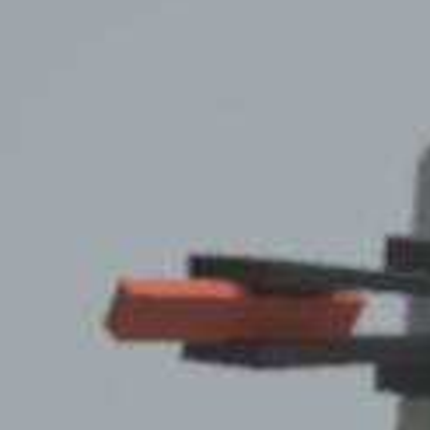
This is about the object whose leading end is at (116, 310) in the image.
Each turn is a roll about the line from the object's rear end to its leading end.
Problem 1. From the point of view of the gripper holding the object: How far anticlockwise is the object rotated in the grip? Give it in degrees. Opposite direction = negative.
30
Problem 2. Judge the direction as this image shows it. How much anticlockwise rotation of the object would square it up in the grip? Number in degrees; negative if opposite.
30
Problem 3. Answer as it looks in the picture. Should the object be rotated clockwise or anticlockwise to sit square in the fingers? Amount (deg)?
anticlockwise, 30°
